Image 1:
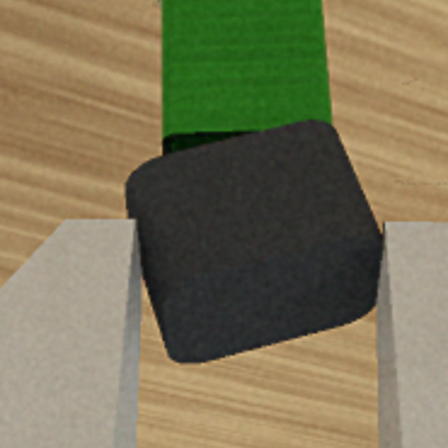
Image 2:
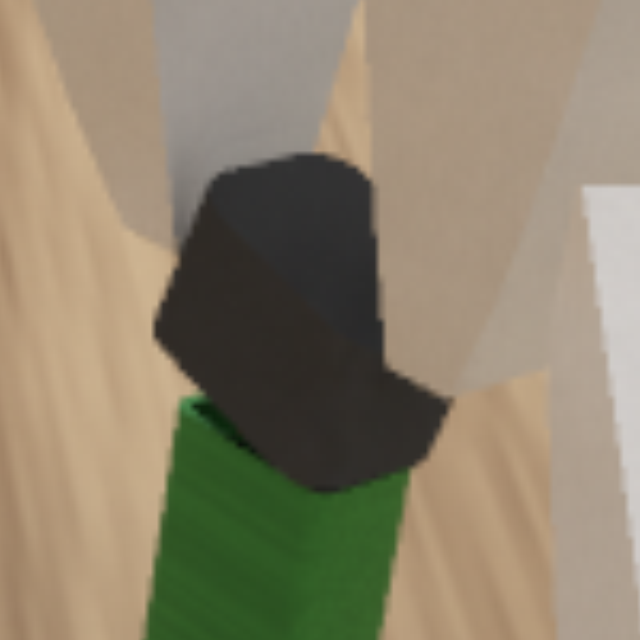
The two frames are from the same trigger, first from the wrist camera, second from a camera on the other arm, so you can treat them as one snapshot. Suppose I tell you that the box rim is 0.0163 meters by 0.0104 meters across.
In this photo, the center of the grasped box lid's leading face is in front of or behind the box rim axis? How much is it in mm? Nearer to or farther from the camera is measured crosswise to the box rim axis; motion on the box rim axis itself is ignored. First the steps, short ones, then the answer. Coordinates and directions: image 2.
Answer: Image 2: leading end at (289, 389), box rim at (294, 433)
Image 1: leading end at (231, 184), box rim at (247, 164)
Let g be the gap along the axis, d the offset away from image 2's camera, and s the offset to the right in image 2
s ≈ -0.9 mm
In image 2 it looks 3.2 mm out along the axis: 0.89 g + 0.46 d = 3.2
In image 1 it looks 1.9 mm out along the axis: 0.8 g - 0.45 d - 0.39 s = 1.9
Solving: g = 2.8 mm, d = 1.5 mm
Answer: 1.5 mm behind

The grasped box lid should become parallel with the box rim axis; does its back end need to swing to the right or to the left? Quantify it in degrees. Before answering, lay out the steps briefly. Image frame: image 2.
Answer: Leading end at (289, 389)
10 mm back along its center line: (333, 287)
If it were straight, that would be at (309, 268)
The difference has a component of 26.8 px to the right
At about 13.82 px/mm, that's 26.8 / 13.82 = 1.9 mm
Its back end leans asin(1.9 / 10) = 11° that way, so its leading end points to the left
Answer: 11° left

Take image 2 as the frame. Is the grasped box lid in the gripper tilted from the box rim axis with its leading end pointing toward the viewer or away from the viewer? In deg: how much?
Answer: 10° away
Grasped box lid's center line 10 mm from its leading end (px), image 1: (263, 269)
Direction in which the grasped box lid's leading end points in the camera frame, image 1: [-0.27, -0.79, 0.56]
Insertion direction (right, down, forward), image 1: [-0.01, -0.82, 0.57]
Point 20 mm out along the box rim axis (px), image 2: (334, 189)
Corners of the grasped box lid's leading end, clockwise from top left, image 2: (131, 321), (276, 282), (449, 457), (303, 503)
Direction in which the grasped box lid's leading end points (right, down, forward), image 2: [-0.25, 0.77, 0.59]
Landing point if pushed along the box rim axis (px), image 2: (284, 422)
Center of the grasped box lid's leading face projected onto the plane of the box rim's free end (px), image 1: (230, 161)
